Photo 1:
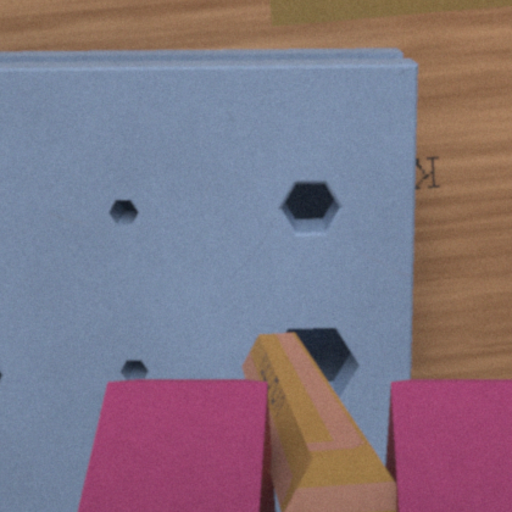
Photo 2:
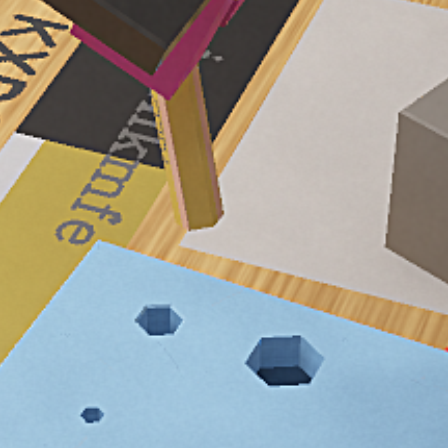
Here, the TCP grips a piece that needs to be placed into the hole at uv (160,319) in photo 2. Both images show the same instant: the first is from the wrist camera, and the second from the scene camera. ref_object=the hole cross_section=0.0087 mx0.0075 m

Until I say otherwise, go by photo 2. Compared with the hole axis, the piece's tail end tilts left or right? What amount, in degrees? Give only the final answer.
Left, 10°
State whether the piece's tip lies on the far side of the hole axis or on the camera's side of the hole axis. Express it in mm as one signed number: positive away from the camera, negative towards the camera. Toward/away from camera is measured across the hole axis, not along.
-9.0
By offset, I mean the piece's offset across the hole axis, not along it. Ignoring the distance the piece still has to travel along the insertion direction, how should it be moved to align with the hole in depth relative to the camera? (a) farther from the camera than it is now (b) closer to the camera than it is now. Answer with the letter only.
a
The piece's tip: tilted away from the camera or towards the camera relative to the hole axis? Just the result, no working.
Towards
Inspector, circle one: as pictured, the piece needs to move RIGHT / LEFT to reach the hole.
Left
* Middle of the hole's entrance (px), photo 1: (310, 208)
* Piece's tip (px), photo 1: (277, 364)
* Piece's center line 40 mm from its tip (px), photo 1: (325, 467)
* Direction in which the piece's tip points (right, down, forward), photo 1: [-0.14, -0.05, 0.99]
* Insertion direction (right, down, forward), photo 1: [-0.06, -0.28, 0.96]
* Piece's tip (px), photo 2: (199, 218)
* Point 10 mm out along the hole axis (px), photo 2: (159, 278)
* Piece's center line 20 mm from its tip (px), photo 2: (180, 112)
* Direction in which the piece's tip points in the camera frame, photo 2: [0.14, 0.81, 0.57]
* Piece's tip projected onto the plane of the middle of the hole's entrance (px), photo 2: (198, 353)
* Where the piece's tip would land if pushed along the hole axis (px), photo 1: (277, 275)
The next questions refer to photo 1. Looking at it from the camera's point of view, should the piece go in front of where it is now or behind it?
front
